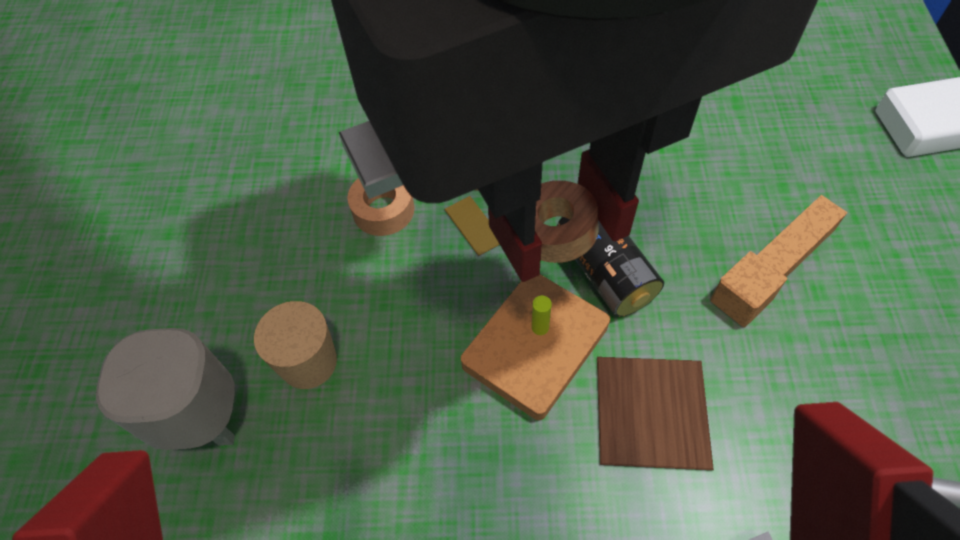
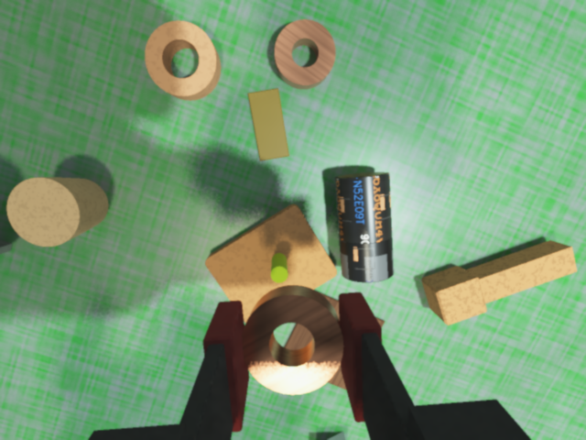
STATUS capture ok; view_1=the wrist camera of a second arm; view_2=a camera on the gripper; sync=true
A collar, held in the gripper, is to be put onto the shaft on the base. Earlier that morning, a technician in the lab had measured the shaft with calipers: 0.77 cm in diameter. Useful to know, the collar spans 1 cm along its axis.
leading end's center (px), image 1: (558,230)
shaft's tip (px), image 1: (542,303)
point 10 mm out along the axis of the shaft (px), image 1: (543,291)
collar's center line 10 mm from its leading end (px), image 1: (555,212)
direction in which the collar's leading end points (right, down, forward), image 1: [0.17, 0.56, 0.81]
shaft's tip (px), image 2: (279,274)
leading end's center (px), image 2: (293,330)
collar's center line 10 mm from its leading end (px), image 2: (292,344)
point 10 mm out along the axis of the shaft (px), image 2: (279,282)
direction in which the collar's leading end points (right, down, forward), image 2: [0.05, -0.07, 1.00]
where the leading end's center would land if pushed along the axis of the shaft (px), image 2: (288,273)
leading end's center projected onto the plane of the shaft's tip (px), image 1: (551,299)
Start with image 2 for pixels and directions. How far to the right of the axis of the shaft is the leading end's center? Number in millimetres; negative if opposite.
4.2
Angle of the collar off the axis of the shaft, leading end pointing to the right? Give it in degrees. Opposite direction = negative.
5
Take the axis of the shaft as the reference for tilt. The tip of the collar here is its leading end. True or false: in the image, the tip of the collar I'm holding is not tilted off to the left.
True
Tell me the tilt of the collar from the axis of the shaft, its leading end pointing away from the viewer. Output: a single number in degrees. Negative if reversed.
6
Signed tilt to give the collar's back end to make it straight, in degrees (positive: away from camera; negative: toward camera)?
+6°
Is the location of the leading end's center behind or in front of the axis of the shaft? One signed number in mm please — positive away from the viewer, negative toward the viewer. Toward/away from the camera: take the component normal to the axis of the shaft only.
-0.1
